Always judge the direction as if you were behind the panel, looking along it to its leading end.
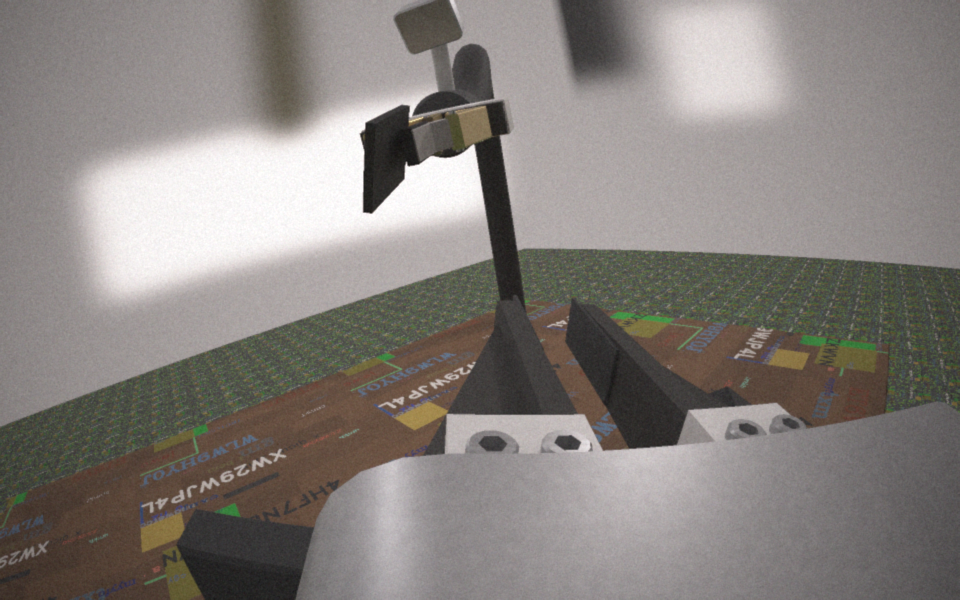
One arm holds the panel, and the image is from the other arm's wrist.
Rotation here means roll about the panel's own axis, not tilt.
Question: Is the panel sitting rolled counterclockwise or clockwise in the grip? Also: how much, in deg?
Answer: 20 degrees counterclockwise

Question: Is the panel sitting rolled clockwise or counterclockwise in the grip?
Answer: Counterclockwise

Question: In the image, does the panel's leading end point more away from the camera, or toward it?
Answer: Toward
